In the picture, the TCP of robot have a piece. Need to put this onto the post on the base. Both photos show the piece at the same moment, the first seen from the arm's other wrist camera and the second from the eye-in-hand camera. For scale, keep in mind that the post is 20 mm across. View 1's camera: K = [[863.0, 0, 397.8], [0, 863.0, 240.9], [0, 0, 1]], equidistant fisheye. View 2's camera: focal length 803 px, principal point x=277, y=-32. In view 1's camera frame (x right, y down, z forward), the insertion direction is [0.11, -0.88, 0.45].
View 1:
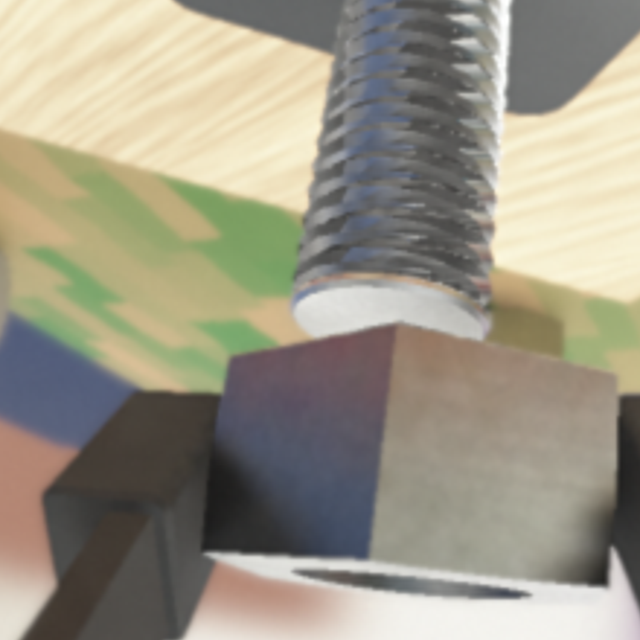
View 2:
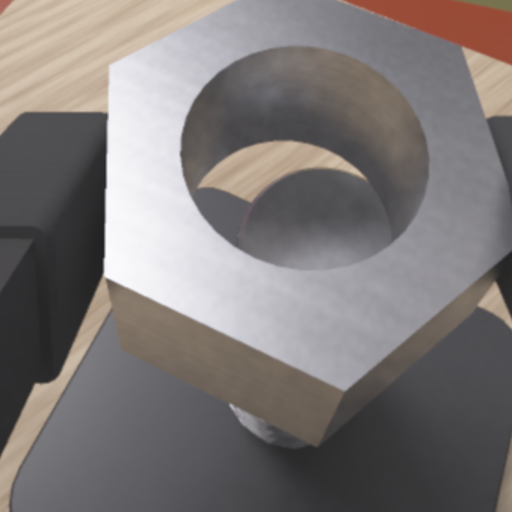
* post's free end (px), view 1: x=387, y=326
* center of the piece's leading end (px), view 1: x=431, y=398
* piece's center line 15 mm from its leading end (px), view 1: x=414, y=563
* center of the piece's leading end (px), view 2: x=288, y=234
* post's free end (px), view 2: x=327, y=246
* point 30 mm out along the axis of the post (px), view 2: x=373, y=89
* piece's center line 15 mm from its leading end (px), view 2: x=303, y=158
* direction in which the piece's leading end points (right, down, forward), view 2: [-0.07, 0.67, 0.74]
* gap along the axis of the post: 7.3 mm
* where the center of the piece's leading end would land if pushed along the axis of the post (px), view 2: x=282, y=263
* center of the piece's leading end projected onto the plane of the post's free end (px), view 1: x=438, y=323

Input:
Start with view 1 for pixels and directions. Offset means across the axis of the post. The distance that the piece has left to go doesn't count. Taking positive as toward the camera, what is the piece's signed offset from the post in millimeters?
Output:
+2.4 mm

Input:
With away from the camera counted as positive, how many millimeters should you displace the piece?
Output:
2.4 mm

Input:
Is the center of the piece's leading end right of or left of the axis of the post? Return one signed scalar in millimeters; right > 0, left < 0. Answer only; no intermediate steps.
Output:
4.7

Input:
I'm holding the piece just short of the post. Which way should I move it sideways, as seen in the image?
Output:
Left.

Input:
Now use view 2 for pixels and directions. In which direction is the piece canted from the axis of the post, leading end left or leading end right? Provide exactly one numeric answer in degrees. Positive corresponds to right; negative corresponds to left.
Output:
0
